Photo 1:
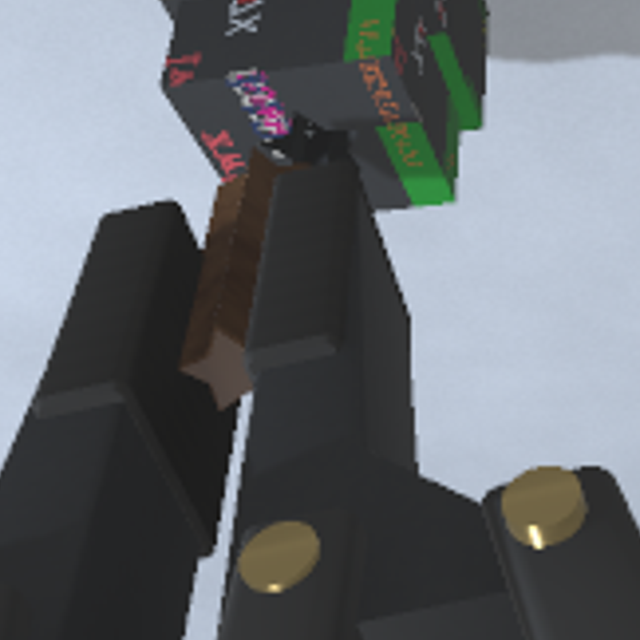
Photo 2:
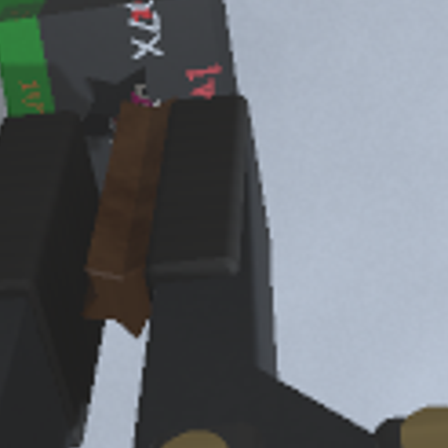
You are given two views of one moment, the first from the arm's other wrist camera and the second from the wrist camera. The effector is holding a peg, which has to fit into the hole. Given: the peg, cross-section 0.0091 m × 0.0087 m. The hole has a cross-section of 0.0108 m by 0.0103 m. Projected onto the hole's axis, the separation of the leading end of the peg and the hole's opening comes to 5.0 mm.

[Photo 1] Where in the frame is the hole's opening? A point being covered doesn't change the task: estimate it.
(315, 147)

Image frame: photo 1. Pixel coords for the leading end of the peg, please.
(269, 186)

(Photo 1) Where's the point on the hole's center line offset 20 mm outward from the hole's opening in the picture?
(290, 323)

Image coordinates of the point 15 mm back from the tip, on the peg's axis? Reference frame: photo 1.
(252, 280)

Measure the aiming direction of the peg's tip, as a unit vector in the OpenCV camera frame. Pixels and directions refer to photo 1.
[-0.09, -0.55, 0.83]

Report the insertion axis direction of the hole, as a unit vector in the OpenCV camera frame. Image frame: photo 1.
[0.00, -0.80, 0.60]

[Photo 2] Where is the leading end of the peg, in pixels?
(156, 127)

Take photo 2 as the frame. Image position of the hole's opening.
(120, 112)

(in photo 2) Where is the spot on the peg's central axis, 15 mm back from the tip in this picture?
(141, 216)

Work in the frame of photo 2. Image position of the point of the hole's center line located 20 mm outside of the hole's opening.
(116, 162)

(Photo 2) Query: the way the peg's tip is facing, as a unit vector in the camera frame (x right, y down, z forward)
[-0.09, -0.55, 0.83]

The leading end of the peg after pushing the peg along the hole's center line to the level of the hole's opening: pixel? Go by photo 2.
(156, 116)

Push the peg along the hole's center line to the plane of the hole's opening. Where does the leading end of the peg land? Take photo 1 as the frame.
(276, 145)

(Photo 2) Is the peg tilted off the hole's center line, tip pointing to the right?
yes

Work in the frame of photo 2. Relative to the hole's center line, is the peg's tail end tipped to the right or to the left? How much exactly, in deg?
6.6 degrees left

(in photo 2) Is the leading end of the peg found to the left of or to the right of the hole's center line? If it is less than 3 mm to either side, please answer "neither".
right

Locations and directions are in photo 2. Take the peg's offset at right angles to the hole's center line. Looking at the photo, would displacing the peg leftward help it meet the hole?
Yes

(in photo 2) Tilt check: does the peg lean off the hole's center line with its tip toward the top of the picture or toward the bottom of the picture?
up
